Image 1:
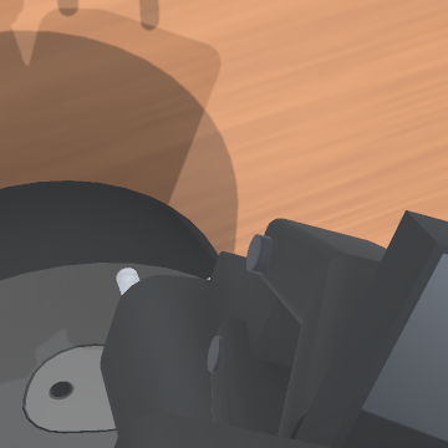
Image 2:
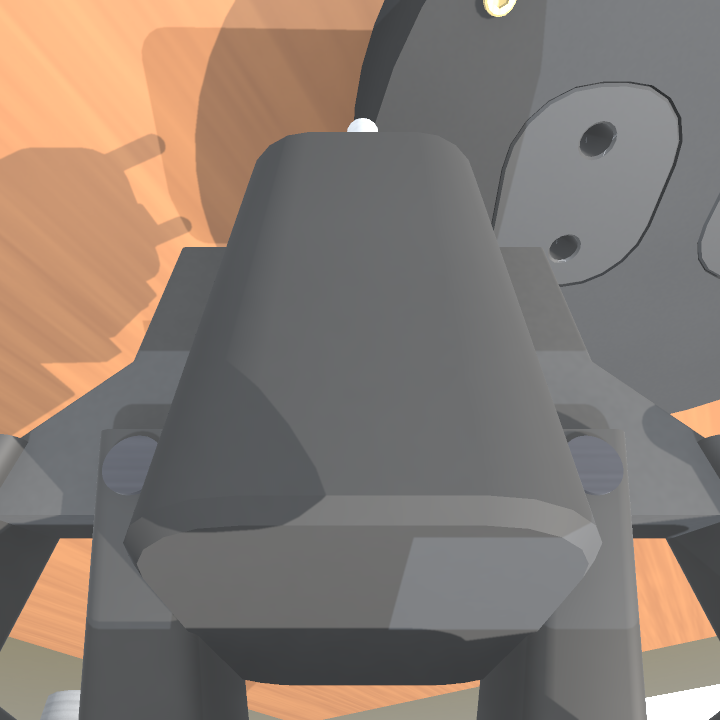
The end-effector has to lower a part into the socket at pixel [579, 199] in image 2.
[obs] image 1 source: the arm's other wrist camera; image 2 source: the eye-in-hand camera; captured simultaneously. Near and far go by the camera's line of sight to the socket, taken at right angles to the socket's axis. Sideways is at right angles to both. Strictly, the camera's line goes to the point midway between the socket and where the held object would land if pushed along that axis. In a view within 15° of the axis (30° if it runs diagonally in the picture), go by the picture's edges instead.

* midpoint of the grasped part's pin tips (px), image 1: [169, 280]
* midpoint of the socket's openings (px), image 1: [100, 390]
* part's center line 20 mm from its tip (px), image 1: [200, 343]
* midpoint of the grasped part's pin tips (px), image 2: [362, 196]
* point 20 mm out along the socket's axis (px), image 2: [635, 262]
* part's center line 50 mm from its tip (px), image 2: [362, 503]
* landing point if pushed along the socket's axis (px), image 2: [360, 182]
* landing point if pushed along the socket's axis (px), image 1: [161, 265]
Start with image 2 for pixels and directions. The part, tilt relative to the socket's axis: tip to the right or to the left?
right
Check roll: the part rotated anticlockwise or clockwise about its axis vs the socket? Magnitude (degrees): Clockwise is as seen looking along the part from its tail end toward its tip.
0°
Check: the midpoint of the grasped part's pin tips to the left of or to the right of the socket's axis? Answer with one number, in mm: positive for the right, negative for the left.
-29
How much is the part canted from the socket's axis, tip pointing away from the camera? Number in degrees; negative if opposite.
-1
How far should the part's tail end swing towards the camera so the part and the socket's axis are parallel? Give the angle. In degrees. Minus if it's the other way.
+1
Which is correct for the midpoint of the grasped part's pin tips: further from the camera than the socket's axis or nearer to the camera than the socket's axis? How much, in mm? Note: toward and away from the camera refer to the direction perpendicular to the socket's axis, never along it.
nearer, 23 mm
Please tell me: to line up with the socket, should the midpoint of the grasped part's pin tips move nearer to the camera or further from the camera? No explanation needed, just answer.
further
